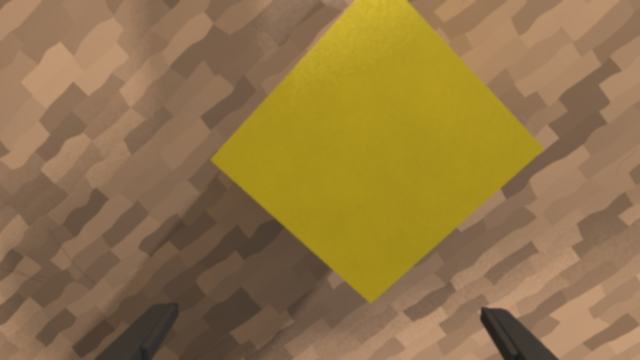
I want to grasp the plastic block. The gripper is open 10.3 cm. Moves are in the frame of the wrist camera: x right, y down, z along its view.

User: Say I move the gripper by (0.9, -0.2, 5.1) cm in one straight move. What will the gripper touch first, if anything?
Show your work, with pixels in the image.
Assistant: Path of the gripper's tip: (328, 310) to (344, 272)
Height above the table: 6.5 cm to 1.4 cm
Nothing is in the way.
Answer: Nothing
